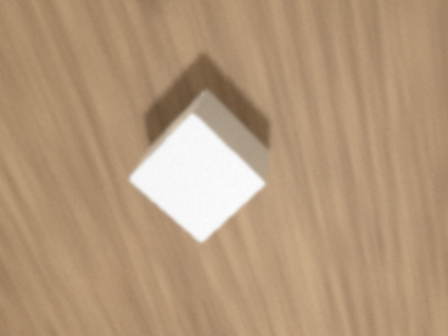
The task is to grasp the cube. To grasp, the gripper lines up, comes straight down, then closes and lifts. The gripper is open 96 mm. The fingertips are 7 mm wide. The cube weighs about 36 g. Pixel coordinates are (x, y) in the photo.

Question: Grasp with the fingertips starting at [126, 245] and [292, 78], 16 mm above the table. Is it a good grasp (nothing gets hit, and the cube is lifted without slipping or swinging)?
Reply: Yes.
